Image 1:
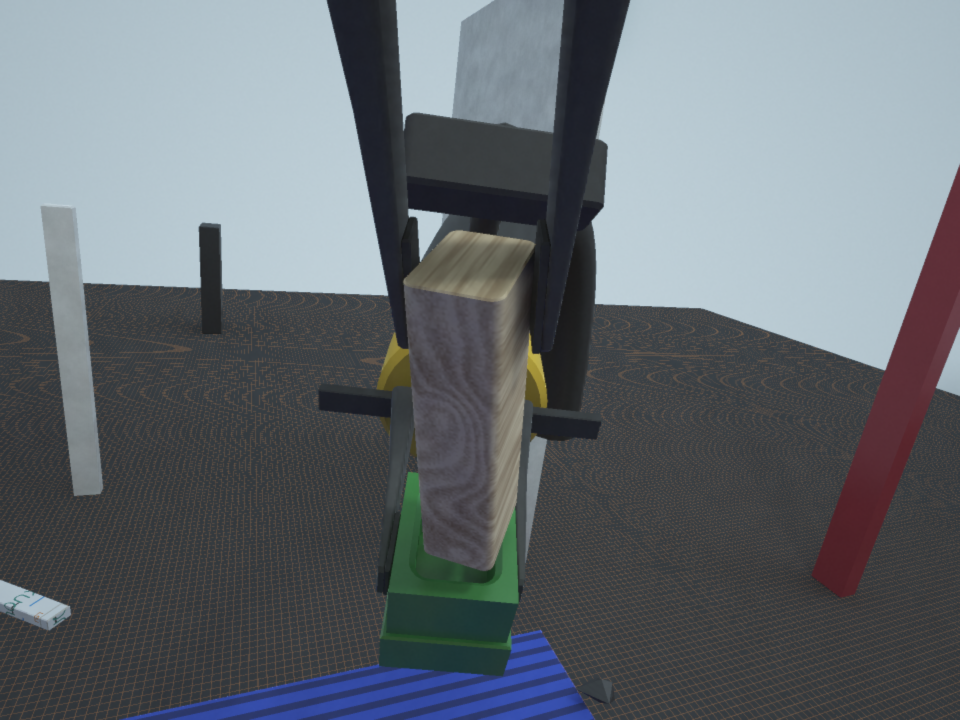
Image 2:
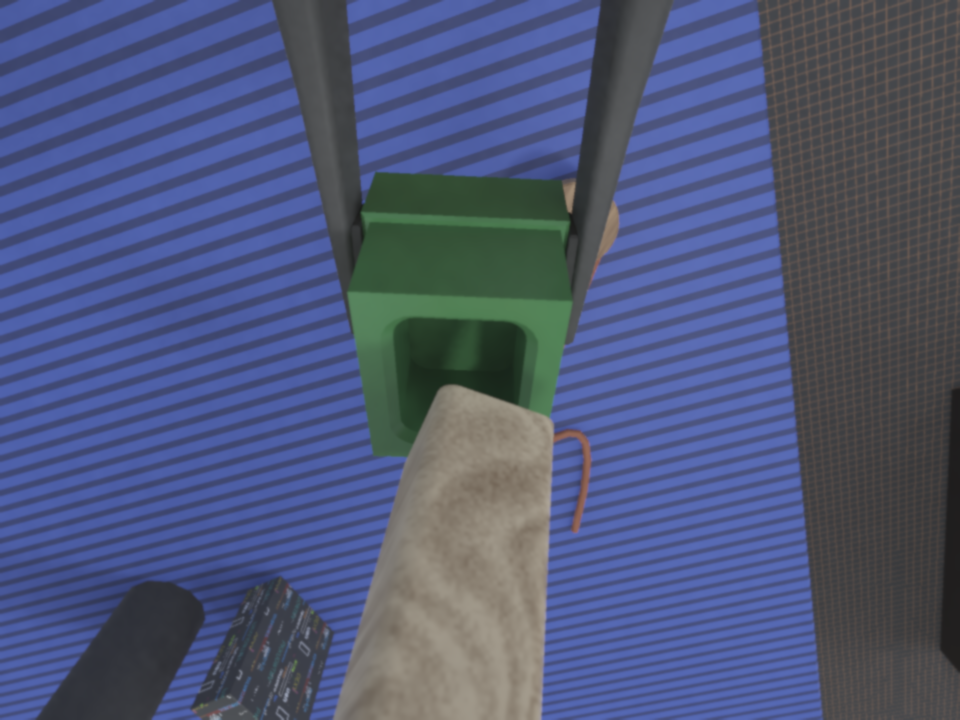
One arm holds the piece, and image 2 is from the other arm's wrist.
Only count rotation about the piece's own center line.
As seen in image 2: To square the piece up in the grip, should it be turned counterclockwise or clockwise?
counterclockwise

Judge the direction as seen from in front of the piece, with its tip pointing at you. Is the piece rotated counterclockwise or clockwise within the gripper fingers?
counterclockwise
